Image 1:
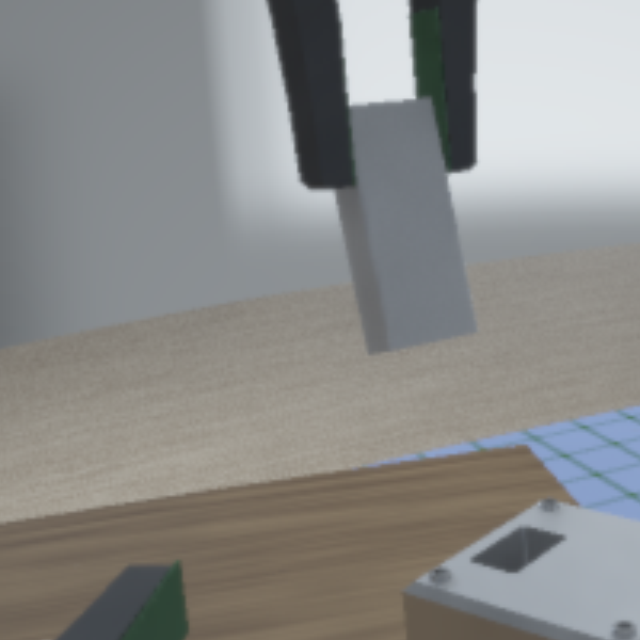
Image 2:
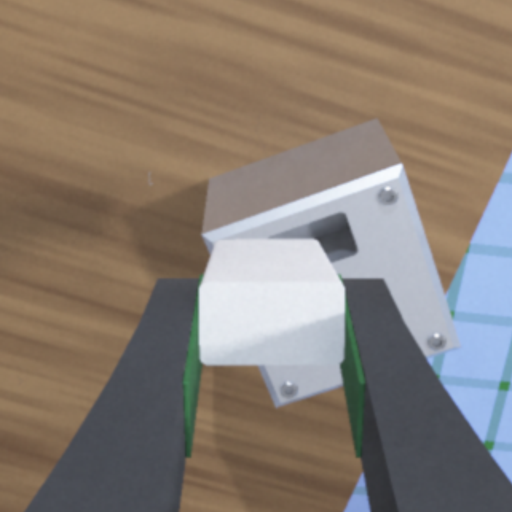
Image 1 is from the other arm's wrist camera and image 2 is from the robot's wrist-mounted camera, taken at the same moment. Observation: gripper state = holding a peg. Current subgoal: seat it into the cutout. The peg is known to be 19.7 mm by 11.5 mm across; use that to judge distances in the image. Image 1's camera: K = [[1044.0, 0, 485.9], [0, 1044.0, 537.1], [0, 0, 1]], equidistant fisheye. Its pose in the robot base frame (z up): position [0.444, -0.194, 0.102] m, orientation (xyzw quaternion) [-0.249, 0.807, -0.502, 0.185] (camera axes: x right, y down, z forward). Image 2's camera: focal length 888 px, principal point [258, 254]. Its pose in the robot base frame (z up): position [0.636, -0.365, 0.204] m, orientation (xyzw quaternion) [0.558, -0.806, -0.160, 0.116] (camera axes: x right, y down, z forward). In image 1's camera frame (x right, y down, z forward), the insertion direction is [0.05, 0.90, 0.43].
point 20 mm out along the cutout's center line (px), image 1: [515, 457]
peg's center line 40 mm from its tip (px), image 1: [382, 144]
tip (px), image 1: [423, 343]
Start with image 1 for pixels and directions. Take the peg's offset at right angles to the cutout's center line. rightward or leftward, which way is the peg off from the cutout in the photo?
leftward
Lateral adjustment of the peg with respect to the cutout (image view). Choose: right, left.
Right
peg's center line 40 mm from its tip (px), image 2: [271, 313]
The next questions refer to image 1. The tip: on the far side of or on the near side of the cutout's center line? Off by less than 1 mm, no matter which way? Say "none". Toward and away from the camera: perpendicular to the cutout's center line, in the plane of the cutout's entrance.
far side
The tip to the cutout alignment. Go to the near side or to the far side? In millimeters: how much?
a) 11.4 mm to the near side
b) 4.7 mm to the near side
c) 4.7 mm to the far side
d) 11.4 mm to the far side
b
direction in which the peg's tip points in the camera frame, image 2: [0.00, -0.14, 0.99]
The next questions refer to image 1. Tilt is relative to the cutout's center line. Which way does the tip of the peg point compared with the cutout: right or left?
Right
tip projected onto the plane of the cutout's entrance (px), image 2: [263, 195]
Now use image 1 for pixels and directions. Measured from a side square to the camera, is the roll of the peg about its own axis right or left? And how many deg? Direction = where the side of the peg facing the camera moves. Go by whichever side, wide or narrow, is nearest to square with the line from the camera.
right, 28 degrees
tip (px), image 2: [267, 269]
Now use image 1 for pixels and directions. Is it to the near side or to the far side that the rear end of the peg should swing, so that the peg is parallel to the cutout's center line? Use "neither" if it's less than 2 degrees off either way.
near side
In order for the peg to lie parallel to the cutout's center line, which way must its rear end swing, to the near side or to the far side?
near side
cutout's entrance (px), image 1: [518, 548]
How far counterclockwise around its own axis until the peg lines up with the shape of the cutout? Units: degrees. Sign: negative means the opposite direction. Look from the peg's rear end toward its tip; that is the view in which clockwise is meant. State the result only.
20
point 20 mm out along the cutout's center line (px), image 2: [318, 280]
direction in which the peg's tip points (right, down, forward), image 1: [0.19, 0.96, 0.22]
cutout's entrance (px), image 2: [312, 245]
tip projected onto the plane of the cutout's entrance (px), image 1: [437, 543]
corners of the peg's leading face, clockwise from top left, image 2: [214, 239], [319, 239], [319, 299], [215, 299]
